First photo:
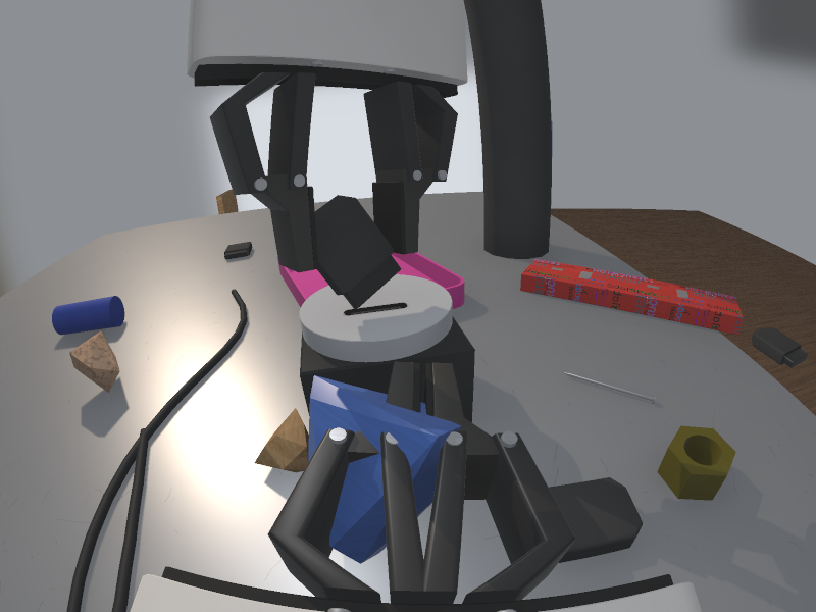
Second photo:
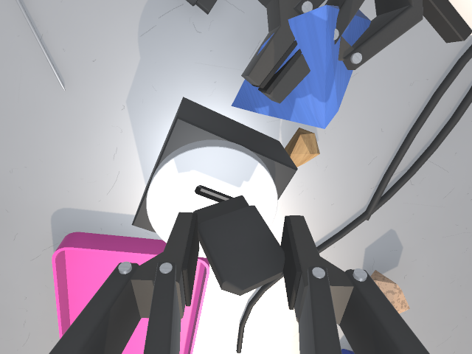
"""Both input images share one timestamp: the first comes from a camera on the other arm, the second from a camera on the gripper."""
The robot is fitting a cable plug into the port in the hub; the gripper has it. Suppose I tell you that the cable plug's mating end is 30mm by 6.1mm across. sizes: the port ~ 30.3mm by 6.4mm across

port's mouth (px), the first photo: [375, 309]

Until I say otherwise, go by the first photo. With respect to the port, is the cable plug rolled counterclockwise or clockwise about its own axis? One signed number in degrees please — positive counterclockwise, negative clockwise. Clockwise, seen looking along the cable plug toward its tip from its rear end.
25

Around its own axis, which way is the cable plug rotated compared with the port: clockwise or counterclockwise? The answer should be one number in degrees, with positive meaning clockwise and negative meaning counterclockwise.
-25
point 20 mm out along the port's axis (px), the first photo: [371, 269]
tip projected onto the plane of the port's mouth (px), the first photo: [380, 309]
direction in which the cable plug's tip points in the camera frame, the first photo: [0.57, 0.77, 0.29]

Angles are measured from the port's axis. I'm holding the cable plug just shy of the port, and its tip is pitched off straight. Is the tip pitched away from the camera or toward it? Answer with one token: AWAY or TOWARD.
TOWARD

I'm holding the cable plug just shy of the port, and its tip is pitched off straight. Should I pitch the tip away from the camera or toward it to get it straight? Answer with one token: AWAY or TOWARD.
AWAY
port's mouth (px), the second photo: [220, 197]
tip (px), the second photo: [218, 205]
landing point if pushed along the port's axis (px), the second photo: [217, 195]

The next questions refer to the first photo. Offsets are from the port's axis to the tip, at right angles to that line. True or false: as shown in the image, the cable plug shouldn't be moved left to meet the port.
False

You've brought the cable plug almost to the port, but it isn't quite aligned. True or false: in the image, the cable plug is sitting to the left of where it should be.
False
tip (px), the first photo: [378, 288]

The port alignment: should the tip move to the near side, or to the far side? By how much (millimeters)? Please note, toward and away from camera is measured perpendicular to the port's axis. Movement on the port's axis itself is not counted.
0.6 mm to the far side

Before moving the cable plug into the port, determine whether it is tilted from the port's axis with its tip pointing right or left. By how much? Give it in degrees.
31° right
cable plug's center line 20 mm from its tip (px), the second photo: [235, 236]
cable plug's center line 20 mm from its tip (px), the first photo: [352, 254]
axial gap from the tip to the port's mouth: 10.7 mm
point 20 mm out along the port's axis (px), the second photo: [222, 218]
